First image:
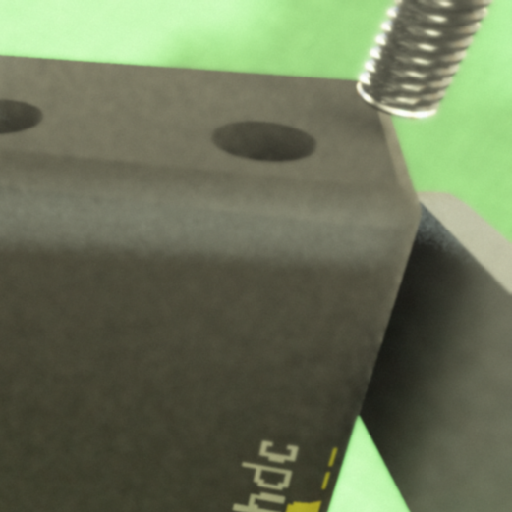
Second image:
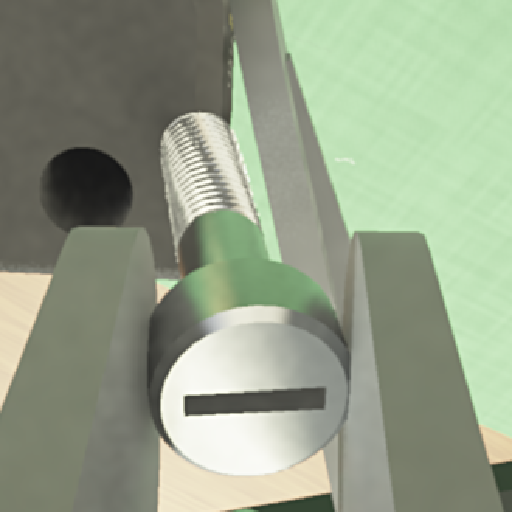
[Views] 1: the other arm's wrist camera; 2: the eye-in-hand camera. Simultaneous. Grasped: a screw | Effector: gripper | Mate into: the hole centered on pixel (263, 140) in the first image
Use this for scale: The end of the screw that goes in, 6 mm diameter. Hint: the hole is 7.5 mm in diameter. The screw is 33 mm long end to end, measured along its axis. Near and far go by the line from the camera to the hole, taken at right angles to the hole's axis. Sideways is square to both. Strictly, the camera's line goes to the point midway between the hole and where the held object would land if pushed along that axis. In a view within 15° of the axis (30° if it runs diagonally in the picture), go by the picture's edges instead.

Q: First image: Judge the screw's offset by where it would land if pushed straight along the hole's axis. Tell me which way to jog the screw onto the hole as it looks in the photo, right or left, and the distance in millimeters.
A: Left, 8.3 millimeters

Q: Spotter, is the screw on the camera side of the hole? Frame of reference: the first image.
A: No

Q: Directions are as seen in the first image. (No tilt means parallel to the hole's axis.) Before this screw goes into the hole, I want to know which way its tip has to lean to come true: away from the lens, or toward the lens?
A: Toward the lens

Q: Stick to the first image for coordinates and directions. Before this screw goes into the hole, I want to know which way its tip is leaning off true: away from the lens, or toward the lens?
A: Away from the lens

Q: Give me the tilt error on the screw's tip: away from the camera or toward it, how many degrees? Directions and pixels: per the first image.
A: Away from the camera, 6°

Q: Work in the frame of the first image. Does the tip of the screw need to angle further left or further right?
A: Further right

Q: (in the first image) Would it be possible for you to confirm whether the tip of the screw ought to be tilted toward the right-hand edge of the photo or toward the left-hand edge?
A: It ought to be tilted toward the right-hand edge.
